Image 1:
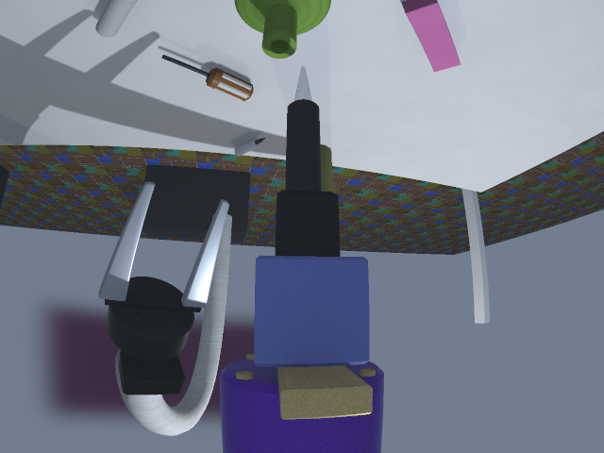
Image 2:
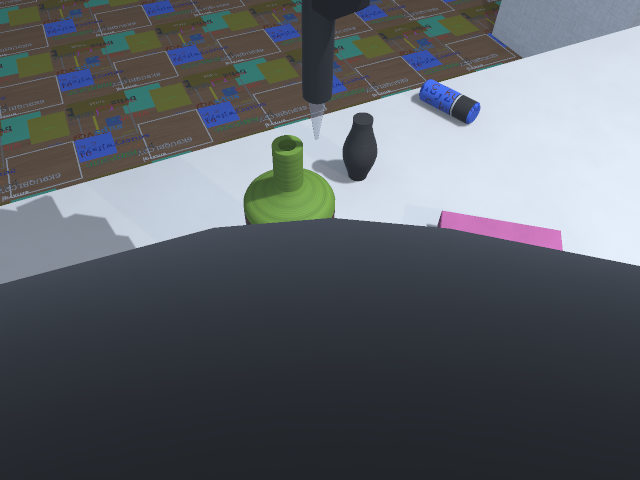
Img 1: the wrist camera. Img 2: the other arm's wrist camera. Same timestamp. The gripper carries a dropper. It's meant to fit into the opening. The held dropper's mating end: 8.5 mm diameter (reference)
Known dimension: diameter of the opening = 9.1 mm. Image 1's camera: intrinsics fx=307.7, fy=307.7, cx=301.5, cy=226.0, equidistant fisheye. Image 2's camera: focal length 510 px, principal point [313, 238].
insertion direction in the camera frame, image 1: [0.00, -0.97, 0.25]
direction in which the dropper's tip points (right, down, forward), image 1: [0.00, -0.97, 0.25]
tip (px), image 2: [316, 138]
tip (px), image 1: [303, 67]
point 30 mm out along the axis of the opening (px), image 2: [285, 93]
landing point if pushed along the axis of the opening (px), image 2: [316, 145]

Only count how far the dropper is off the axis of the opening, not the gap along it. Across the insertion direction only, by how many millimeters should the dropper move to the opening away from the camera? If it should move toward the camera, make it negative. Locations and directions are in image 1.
-9 mm

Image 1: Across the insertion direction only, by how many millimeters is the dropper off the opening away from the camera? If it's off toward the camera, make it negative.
+9 mm
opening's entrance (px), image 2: [287, 145]
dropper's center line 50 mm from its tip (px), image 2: [318, 44]
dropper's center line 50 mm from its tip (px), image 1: [303, 160]
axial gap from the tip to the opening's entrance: 0.4 cm
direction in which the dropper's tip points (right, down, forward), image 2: [-0.01, 0.64, 0.77]
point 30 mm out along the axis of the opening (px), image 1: [276, 96]

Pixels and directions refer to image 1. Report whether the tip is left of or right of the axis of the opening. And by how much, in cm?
right, 1.1 cm

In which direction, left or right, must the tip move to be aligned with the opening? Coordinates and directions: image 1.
left
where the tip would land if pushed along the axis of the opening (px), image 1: [303, 61]
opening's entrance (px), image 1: [279, 46]

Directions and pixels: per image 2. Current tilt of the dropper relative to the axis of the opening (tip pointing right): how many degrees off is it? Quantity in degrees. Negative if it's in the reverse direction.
0

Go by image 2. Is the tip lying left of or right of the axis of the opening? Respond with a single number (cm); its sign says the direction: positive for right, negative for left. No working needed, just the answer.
1.4
